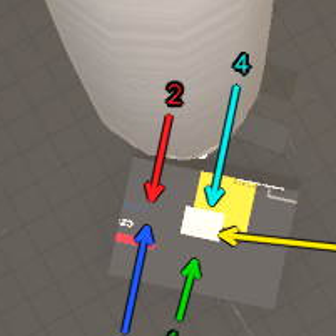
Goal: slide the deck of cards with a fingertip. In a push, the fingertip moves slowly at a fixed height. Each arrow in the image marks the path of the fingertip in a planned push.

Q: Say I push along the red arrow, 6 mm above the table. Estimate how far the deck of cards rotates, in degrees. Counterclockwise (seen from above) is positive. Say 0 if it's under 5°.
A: 22
